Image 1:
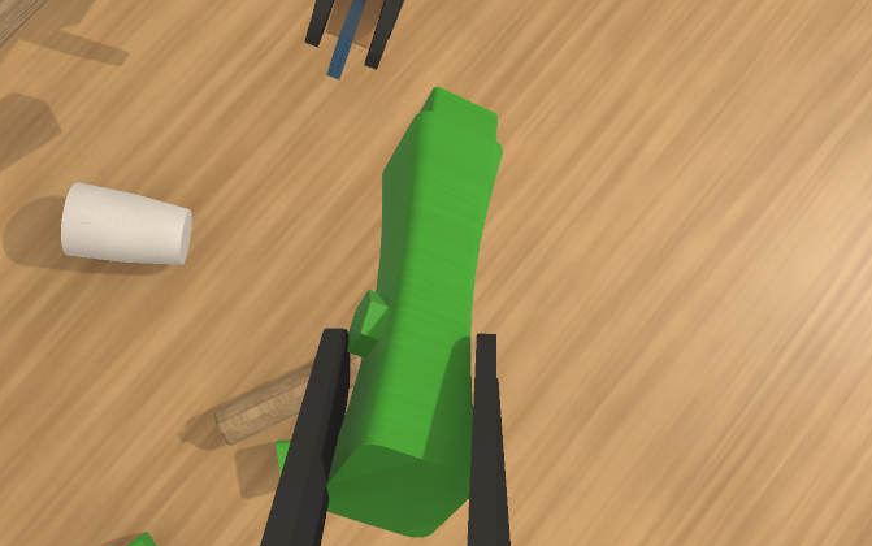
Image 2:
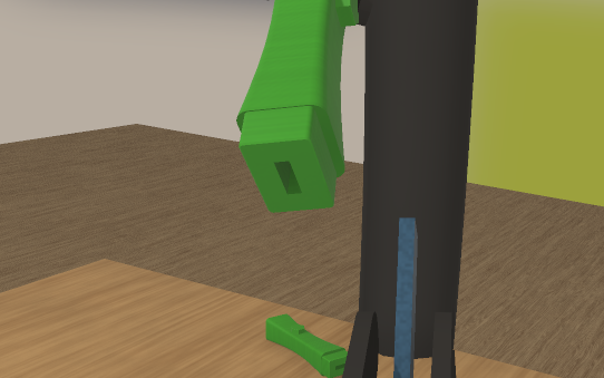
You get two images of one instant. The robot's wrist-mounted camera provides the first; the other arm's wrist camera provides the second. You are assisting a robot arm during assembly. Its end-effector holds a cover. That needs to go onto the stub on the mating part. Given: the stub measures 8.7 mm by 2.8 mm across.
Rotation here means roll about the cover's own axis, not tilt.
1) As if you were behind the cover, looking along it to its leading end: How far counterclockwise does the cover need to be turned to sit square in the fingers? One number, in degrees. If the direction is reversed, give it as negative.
26
